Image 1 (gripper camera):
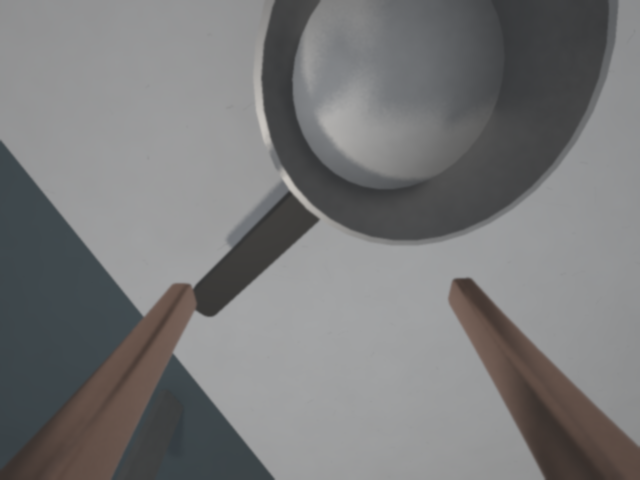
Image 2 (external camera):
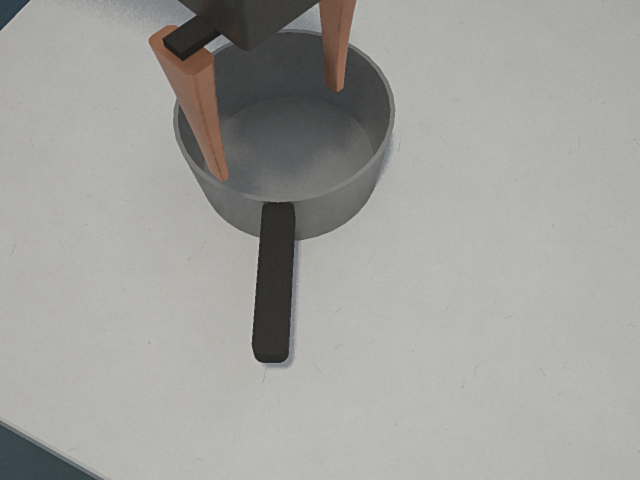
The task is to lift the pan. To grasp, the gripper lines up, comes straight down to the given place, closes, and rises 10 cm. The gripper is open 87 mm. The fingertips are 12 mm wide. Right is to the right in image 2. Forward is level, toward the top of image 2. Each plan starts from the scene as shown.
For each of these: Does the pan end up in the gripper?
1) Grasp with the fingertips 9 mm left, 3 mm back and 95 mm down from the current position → No.
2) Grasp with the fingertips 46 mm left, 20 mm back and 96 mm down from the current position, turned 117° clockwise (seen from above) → No.
